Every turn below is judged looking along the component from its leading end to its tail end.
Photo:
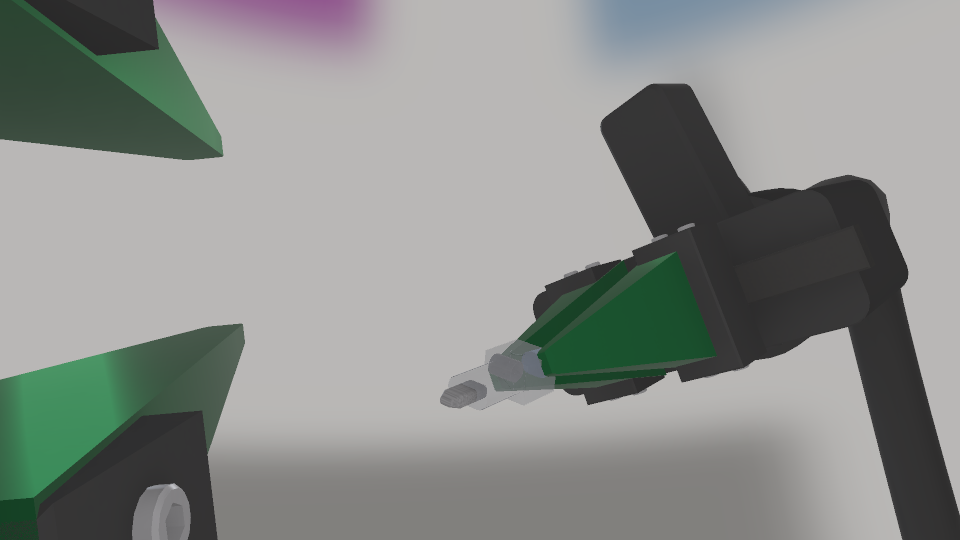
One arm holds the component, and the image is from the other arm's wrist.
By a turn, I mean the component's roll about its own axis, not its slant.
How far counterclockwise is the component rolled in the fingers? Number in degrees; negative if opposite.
-31
